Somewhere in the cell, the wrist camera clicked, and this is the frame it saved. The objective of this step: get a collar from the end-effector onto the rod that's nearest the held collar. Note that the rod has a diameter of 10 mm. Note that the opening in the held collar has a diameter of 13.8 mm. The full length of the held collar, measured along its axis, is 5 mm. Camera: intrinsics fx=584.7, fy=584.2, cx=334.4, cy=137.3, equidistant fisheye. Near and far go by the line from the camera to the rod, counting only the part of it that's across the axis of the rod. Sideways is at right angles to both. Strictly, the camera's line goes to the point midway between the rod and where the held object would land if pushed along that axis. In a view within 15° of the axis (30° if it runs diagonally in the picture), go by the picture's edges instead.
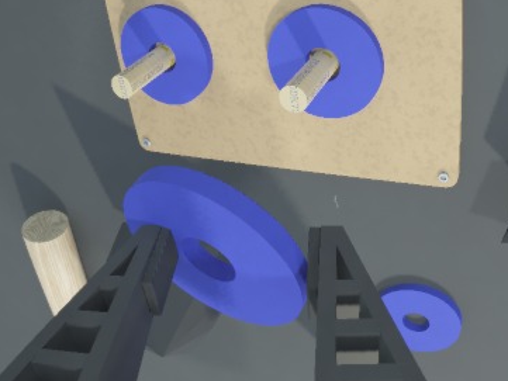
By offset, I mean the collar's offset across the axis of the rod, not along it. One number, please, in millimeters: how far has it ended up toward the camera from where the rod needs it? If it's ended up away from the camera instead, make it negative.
+12.1 mm

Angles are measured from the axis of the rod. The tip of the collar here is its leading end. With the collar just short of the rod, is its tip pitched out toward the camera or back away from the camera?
Out toward the camera

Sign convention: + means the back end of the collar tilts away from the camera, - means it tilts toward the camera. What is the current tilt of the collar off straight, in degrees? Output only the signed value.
+12
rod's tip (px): x=293, y=99
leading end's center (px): x=219, y=243
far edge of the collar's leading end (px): x=192, y=273
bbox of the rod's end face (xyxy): [279, 85, 307, 112]
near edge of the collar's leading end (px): x=256, y=202
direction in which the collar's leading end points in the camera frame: [0.41, -0.62, 0.67]
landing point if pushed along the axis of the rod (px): x=332, y=91
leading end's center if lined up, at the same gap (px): x=170, y=246
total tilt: 12 degrees
